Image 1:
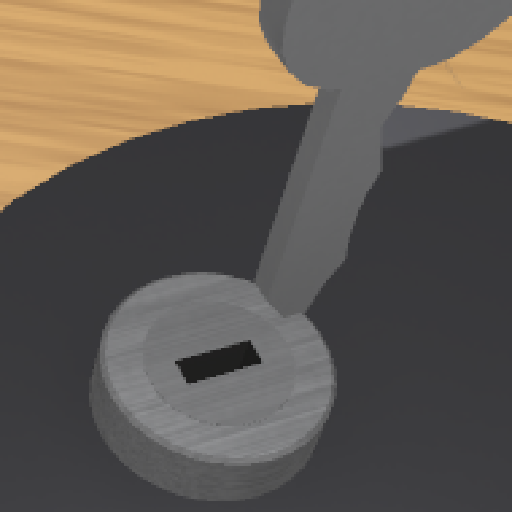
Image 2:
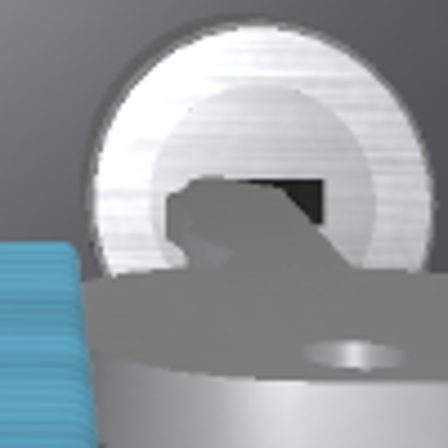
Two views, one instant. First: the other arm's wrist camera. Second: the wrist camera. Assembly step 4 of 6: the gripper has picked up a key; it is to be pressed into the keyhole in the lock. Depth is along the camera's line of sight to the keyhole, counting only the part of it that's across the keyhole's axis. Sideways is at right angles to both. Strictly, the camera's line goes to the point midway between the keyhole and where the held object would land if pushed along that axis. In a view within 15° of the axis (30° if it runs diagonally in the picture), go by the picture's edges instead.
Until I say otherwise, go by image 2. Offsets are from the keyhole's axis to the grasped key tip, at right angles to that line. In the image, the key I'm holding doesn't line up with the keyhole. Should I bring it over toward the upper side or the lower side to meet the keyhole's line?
lower
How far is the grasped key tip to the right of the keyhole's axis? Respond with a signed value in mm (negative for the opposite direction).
-4
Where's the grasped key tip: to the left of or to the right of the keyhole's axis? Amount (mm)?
4 mm left
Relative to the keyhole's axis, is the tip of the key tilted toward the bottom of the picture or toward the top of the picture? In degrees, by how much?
1.1° up
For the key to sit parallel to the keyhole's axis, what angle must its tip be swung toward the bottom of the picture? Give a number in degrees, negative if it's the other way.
1.1
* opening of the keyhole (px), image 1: (218, 362)
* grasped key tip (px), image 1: (288, 305)
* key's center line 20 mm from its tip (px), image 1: (354, 124)
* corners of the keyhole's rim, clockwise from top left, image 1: (174, 361), (249, 340), (263, 362), (187, 384)
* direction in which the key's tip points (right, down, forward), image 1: [-0.05, 0.61, 0.79]
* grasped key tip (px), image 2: (210, 199)
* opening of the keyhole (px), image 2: (262, 202)
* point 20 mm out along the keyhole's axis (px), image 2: (324, 267)
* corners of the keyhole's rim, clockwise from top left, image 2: (200, 177), (325, 180), (325, 226), (200, 223)
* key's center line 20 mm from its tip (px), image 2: (266, 276)
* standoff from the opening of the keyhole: 7 mm
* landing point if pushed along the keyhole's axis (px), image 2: (193, 178)
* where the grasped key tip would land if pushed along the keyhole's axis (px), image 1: (266, 361)
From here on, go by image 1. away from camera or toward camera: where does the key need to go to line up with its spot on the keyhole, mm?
toward camera, 2 mm
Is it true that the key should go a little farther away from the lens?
No
